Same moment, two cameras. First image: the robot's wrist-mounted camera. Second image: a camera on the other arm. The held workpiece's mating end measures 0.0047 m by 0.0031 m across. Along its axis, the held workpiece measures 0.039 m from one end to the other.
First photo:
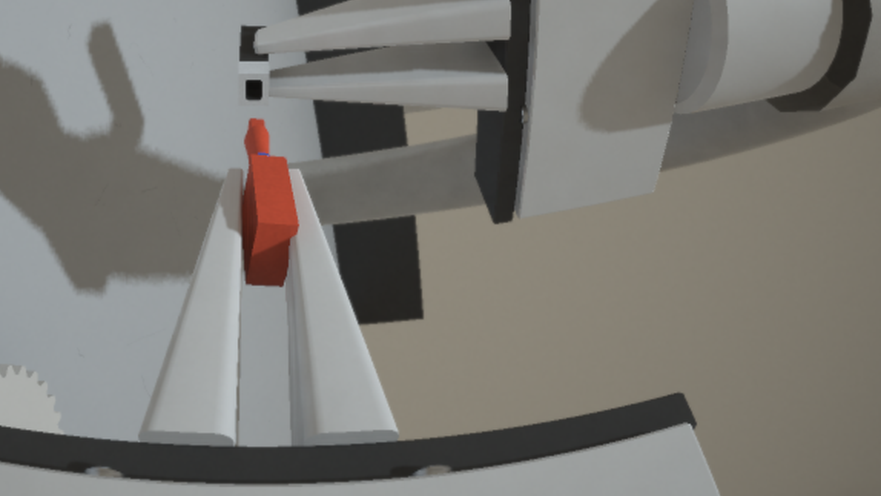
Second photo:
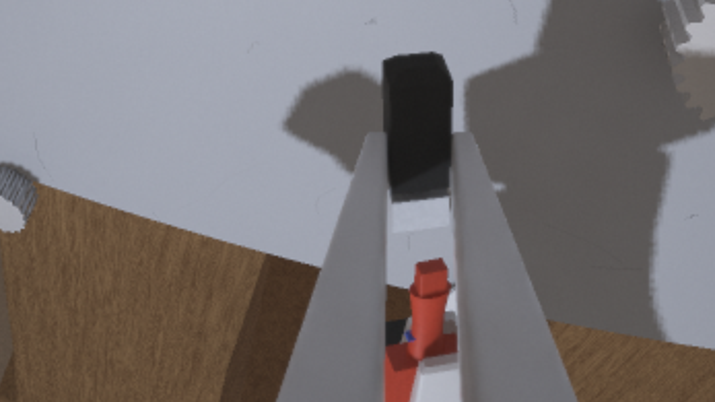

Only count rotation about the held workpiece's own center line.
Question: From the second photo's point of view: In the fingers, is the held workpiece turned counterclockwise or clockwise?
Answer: counterclockwise
